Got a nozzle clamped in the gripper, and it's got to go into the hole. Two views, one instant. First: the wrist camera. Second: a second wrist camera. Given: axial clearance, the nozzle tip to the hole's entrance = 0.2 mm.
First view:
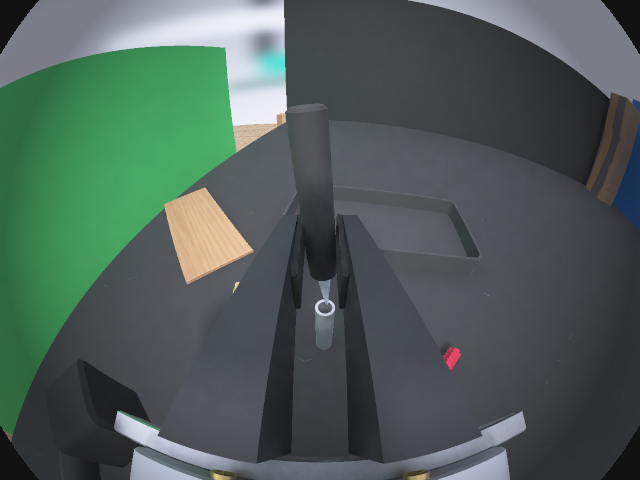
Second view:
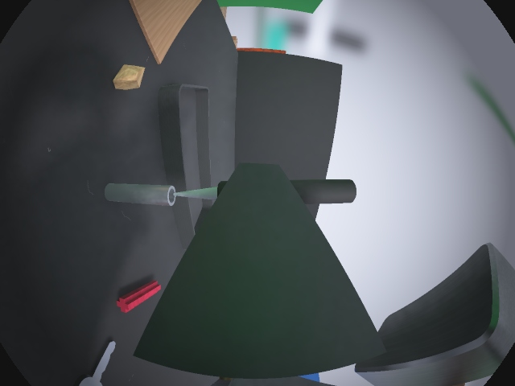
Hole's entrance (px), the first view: [325, 307]
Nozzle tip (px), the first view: [326, 303]
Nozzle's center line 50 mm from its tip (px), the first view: [318, 223]
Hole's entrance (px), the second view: [171, 195]
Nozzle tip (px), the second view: [173, 194]
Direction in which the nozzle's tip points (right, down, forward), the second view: [-1.00, 0.02, 0.02]
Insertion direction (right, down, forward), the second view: [-1.00, -0.04, -0.04]
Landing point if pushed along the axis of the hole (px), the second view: [173, 194]
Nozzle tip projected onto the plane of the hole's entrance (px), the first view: [326, 303]
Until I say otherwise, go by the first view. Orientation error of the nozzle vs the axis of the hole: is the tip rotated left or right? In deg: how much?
Right, 5°
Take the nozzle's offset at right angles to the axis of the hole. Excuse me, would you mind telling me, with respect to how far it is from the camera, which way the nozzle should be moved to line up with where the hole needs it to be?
Nearer the camera
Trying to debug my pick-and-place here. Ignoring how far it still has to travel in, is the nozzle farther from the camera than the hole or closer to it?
Farther
